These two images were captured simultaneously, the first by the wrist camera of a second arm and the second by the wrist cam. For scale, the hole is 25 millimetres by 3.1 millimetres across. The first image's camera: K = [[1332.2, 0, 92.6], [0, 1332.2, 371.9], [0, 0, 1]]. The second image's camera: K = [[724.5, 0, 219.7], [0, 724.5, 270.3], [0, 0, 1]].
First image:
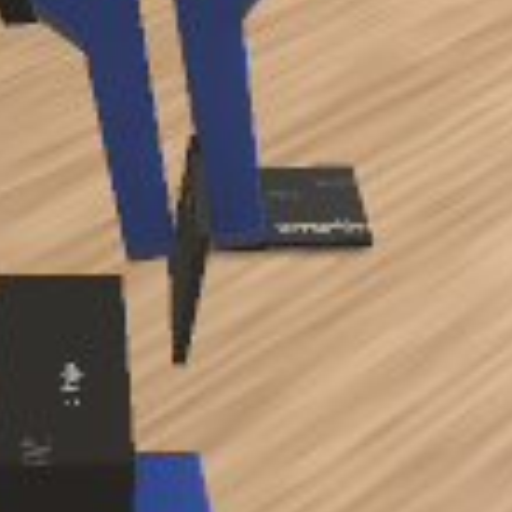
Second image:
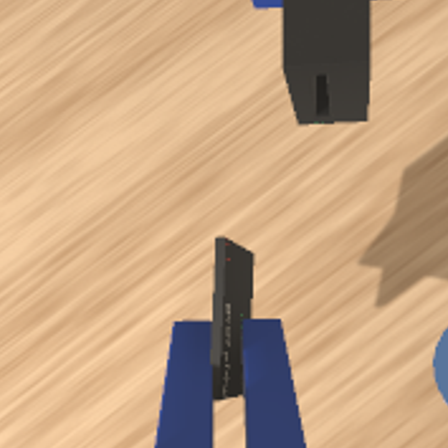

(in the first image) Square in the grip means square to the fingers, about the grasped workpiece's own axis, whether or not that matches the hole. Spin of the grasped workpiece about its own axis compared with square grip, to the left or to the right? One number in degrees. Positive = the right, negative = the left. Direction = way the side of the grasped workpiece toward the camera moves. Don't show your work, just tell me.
15.5
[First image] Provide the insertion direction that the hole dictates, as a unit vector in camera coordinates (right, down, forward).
[0.02, 0.60, -0.80]
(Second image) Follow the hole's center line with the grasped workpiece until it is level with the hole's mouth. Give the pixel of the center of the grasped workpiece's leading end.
(236, 111)
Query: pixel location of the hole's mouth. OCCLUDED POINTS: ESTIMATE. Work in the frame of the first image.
(71, 389)
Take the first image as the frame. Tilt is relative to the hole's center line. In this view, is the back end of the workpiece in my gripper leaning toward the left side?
No
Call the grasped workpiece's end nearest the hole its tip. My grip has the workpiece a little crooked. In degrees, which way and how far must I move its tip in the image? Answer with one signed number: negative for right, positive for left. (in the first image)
-2.2°
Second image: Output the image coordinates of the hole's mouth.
(320, 97)
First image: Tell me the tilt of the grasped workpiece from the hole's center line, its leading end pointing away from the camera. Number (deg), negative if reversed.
0.4
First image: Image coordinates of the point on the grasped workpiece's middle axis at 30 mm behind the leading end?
(184, 203)
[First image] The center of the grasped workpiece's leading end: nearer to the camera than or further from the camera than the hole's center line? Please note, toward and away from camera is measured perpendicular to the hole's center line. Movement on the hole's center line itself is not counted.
Further
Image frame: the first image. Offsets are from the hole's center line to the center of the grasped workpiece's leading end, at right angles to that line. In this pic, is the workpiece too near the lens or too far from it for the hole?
Too far
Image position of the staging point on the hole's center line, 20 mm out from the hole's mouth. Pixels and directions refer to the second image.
(321, 194)
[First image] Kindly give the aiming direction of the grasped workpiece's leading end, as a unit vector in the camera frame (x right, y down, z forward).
[-0.02, 0.61, -0.79]
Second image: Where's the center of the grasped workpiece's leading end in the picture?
(236, 245)
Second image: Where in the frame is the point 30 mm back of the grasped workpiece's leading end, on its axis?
(230, 387)
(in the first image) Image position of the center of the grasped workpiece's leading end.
(191, 303)
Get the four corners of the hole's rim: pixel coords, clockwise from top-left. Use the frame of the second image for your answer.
(309, 76), (326, 75), (330, 116), (316, 116)
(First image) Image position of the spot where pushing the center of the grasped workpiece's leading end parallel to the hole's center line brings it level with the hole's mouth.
(208, 425)
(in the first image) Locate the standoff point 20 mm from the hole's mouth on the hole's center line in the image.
(70, 304)
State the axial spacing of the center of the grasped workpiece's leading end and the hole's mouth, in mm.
29.2 mm
